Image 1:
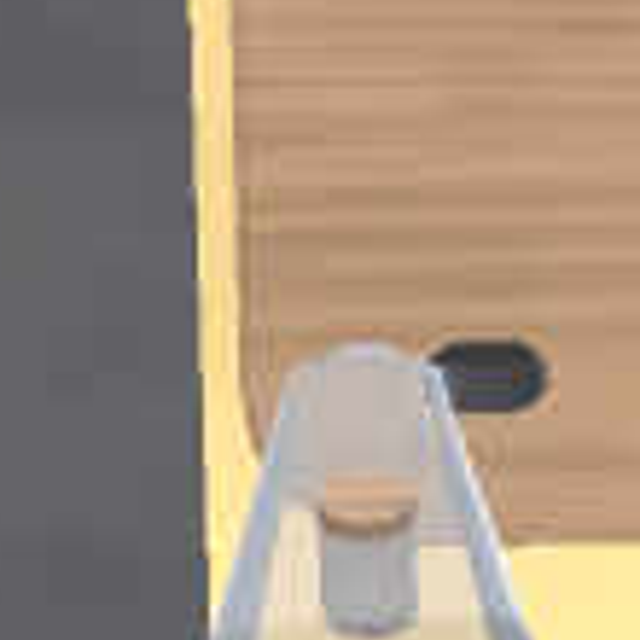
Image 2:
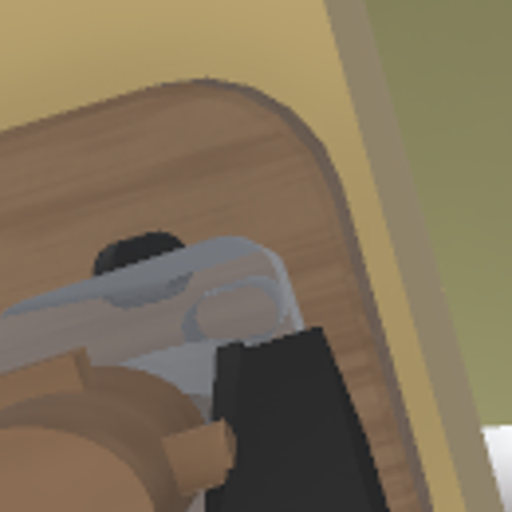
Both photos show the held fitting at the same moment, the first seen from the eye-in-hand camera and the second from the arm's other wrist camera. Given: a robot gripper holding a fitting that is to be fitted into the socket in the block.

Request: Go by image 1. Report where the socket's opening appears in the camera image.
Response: [485, 377]
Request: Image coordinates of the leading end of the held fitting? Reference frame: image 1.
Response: [363, 366]
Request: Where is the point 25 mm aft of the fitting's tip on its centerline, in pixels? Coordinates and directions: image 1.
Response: [370, 607]
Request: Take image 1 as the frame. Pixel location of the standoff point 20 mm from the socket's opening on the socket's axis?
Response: [515, 552]
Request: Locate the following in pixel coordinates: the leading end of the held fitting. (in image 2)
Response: [245, 305]
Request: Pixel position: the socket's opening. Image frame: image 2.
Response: [142, 270]
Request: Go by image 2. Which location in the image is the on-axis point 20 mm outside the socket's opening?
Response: [79, 313]
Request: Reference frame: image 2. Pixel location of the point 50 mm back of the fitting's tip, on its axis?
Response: [109, 445]
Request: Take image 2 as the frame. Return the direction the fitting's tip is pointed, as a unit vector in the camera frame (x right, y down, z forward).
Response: [0.11, -0.22, 0.97]
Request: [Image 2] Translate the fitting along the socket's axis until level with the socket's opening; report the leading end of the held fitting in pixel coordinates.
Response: [257, 293]
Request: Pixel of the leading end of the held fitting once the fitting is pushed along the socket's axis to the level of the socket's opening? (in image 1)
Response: [358, 322]
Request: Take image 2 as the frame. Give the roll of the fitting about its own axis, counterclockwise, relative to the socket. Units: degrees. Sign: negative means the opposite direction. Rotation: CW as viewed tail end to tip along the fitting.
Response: 2.3
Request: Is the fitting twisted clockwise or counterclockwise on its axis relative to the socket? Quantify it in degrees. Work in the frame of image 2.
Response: counterclockwise, 2.3 deg
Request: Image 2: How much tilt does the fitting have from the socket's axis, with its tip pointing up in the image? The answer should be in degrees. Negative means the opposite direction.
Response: -1.6
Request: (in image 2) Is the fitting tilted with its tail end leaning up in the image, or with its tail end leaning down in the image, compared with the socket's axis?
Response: up
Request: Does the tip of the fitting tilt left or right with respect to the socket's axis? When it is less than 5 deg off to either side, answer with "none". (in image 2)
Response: none
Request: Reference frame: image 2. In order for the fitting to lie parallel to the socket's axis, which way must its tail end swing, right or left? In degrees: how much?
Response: left, 1.6 deg
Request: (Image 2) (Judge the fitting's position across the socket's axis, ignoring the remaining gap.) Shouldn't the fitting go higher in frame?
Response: Yes
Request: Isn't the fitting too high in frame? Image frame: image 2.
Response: No
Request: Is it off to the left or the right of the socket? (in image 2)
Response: right
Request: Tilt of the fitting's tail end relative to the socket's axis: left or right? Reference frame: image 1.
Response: left
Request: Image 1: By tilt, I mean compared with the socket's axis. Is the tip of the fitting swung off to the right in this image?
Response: Yes.
